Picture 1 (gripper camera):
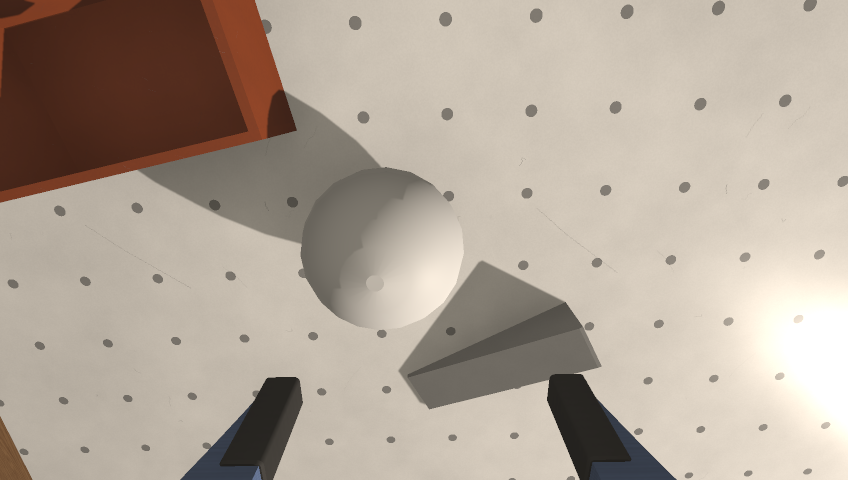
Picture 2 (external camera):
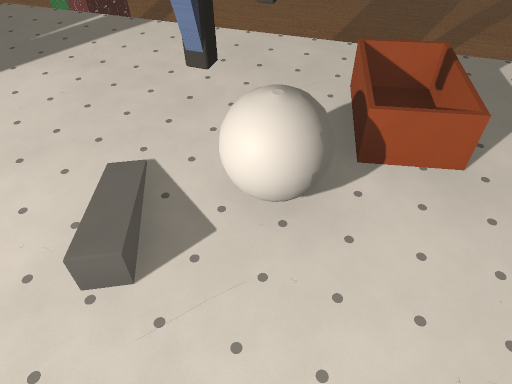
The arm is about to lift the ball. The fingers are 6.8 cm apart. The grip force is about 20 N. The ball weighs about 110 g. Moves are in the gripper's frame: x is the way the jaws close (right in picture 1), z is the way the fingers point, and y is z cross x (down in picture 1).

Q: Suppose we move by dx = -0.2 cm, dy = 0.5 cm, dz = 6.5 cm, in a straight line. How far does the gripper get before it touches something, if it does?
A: About 4.9 cm

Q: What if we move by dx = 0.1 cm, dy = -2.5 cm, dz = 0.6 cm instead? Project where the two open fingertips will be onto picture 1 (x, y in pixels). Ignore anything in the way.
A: [302, 301] and [555, 298]

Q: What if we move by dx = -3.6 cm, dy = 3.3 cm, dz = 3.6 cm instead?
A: [245, 395] and [419, 393]

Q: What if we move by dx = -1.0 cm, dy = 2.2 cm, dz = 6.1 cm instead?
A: [323, 335] and [477, 333]

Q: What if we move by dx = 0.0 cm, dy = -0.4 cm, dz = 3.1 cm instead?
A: [326, 319] and [521, 317]

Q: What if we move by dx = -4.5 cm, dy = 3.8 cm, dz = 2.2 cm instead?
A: [206, 435] and [394, 433]

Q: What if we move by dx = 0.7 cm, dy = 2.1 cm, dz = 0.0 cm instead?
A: [333, 449] and [563, 446]
